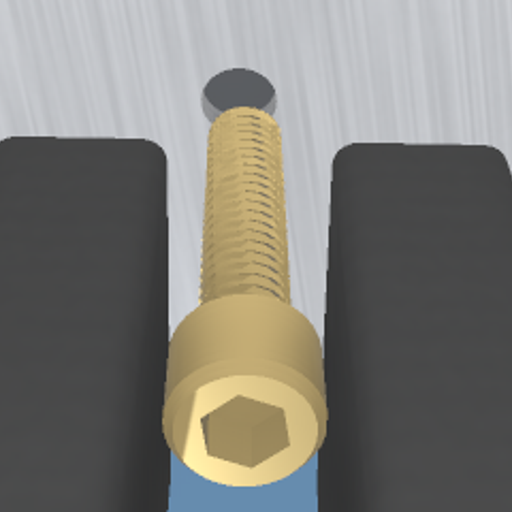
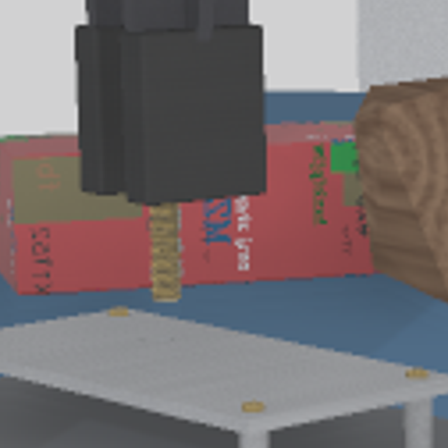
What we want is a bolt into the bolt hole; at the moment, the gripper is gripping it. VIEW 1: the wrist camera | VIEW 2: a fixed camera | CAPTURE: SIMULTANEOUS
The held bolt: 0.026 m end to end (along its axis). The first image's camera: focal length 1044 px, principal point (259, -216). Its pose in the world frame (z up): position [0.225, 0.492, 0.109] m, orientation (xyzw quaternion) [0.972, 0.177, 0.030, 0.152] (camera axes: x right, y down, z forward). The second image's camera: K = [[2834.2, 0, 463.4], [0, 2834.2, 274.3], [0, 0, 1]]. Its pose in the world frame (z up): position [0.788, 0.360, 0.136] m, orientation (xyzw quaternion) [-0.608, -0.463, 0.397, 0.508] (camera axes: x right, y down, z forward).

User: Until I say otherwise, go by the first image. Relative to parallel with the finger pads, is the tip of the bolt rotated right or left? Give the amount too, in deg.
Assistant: 1 degree left
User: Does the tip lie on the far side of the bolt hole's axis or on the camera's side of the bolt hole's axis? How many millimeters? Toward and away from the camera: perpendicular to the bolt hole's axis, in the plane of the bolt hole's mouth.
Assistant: 2.2 mm to the camera's side
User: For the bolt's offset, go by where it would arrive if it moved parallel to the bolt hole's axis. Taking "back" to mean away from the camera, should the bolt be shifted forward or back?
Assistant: back
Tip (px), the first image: (244, 136)
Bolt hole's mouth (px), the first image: (238, 101)
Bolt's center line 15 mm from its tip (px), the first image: (244, 278)
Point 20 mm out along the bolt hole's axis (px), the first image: (234, 273)
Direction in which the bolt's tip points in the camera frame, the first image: [-0.02, -0.30, 0.95]
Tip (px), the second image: (166, 298)
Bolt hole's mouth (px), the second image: (156, 338)
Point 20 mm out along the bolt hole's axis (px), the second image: (153, 238)
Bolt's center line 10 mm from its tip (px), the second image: (165, 248)
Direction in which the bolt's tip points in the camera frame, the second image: [0.00, 0.98, 0.18]
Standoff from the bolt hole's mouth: 7.9 mm
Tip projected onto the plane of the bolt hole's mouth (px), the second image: (167, 338)
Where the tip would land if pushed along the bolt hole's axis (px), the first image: (245, 79)
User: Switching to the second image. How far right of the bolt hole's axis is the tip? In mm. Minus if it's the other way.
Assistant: 2.2
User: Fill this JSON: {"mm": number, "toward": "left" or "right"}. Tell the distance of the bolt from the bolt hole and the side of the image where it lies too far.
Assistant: {"mm": 2.2, "toward": "right"}
